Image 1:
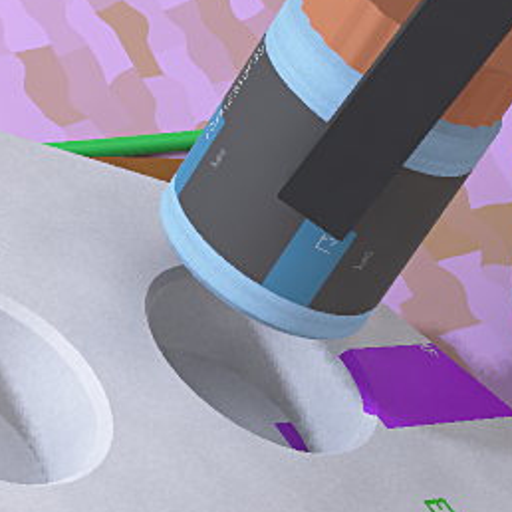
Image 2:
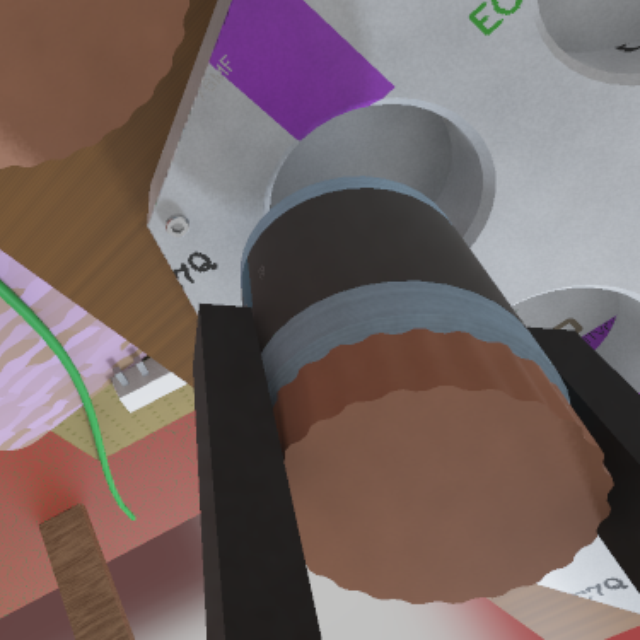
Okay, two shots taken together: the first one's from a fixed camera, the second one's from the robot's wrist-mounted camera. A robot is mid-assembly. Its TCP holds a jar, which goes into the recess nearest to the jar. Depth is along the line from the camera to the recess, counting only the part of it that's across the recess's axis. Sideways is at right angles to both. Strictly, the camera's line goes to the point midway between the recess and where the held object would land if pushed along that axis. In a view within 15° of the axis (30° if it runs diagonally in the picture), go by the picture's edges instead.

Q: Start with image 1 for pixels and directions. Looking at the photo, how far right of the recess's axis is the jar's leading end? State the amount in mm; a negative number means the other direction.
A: -10.9
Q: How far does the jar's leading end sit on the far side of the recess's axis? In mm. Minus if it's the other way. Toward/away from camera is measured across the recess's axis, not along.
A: 7.3
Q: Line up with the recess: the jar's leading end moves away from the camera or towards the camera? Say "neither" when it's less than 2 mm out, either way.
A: Towards
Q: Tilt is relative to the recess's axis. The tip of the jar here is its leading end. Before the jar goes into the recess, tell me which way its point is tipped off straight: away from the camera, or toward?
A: Toward
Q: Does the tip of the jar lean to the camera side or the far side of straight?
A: It leans to the camera side, by 3°.
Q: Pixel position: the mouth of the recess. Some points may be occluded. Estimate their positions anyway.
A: [262, 356]
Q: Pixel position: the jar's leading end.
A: [259, 264]
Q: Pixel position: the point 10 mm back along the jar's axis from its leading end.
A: [284, 226]
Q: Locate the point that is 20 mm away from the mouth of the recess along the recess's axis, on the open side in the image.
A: [313, 283]
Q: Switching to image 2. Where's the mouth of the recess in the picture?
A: [375, 205]
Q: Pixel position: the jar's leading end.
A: [344, 266]
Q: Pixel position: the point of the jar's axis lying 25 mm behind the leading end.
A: [367, 332]
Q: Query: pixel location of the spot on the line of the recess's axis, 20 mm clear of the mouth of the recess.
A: [401, 246]
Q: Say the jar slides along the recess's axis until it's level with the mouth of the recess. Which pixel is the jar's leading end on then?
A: [332, 240]
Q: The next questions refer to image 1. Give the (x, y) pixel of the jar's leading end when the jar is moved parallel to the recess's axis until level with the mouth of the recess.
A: [228, 309]
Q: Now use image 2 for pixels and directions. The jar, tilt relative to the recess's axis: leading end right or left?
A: Right
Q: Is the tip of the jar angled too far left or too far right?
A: Too far right
